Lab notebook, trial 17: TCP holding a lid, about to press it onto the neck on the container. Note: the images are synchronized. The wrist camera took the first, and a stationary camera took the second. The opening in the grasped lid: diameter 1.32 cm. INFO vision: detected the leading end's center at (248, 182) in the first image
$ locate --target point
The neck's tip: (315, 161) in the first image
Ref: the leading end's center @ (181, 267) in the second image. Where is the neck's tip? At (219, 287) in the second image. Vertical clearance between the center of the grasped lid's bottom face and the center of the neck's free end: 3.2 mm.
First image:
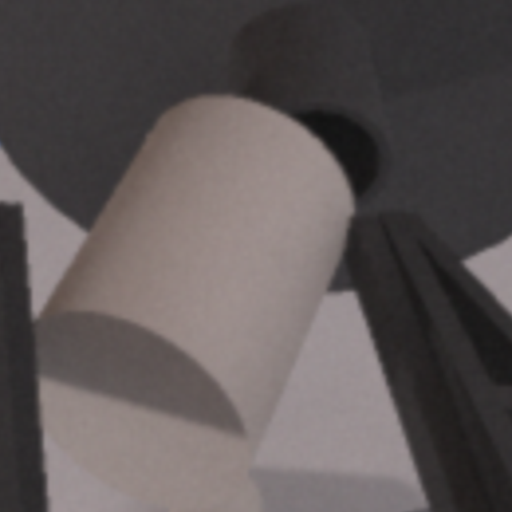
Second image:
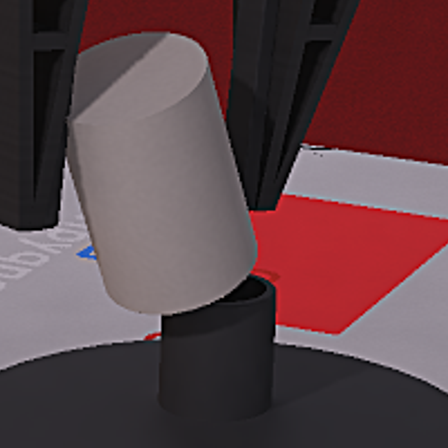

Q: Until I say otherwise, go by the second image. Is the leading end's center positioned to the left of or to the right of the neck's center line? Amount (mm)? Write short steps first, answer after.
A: Leading end at (181, 267), neck at (219, 287)
Gap along the axis ≈ 3.2 mm
Pushed straight on, it lands at (180, 296)
Its miss has a component of 38.9 px left
Scale that way ≈ 9.62 px/mm
Offset = 38.9 / 9.62 = 4.0 mm
Answer: 4.0 mm left

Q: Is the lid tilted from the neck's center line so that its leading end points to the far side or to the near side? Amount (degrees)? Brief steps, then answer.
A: If it were straight, the lid would be seen about 72° from end-on
It's seen about 55° from end-on
Its rear end leans 72 - 55 = 17° to the near side, so its leading end points to the far side
Answer: 17° to the far side

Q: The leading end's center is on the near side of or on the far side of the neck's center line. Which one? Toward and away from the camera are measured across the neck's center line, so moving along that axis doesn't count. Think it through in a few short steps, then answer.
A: The second image: leading end at (181, 267), neck at (219, 287)
The first image: leading end at (248, 182), neck at (315, 161)
Let g be the gap along the axis, d the offset away from the second image's camera, and s the offset to the right in the second image
s ≈ -4.0 mm
In the second image it looks 1.9 mm out along the axis: 0.95 g + 0.32 d = 1.9
In the first image it looks -5.2 mm across the axis (right is positive): 0.83 d + 0.56 s = -5.2
Solving: g = 3.2 mm, d = -3.6 mm
Answer: near side

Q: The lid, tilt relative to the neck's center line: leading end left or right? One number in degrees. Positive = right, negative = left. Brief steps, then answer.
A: Leading end at (181, 267)
20 mm back along its center line: (136, 109)
If it were straight, that would be at (188, 80)
The difference has a component of 50.3 px left
At about 9.93 px/mm, that's 50.3 / 9.93 = 5.1 mm
Its rear end leans asin(5.1 / 20) = 15° that way, so its leading end points right
Answer: 15
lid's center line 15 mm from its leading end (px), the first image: (178, 317)
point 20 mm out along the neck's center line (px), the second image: (227, 103)
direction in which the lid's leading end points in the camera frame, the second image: [0.18, 0.84, 0.51]
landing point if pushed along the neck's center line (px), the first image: (245, 155)

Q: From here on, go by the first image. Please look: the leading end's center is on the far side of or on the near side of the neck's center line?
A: near side

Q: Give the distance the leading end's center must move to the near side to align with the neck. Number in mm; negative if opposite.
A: -1.2

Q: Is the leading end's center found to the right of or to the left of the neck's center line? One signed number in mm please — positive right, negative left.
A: -5.2

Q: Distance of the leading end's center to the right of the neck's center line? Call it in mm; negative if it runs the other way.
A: -5.2
